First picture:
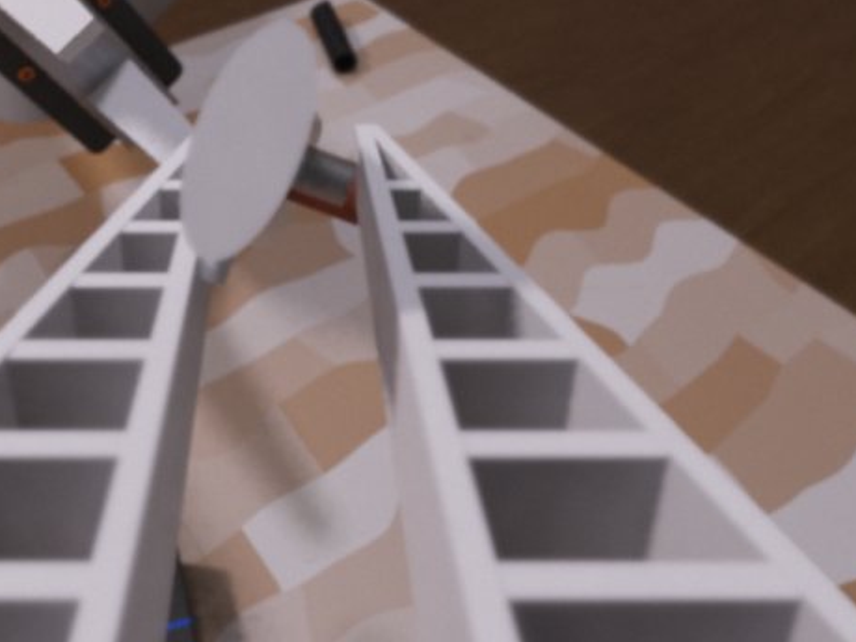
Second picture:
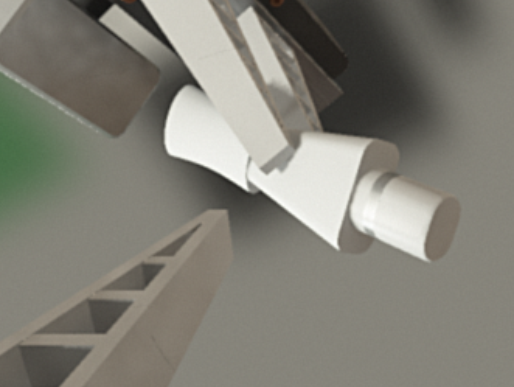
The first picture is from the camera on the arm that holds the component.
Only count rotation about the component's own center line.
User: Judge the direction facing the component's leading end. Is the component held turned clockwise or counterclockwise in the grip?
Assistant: counterclockwise
